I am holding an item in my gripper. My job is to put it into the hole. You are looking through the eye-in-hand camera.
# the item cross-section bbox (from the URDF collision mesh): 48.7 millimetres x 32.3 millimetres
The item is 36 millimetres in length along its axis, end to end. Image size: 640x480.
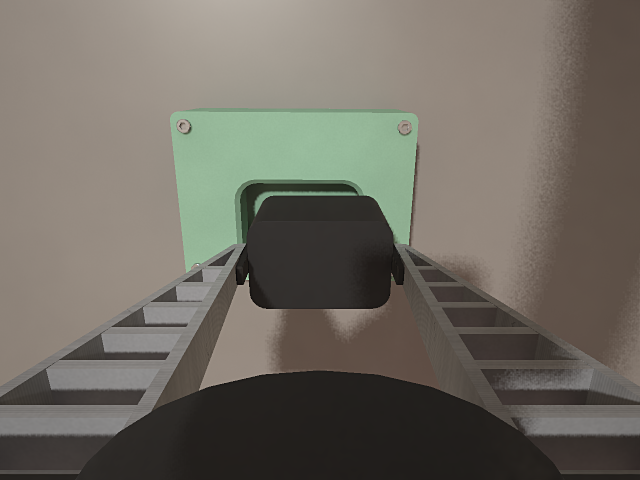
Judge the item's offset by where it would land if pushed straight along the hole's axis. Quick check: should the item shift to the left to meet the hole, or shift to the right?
It should shift to the left.
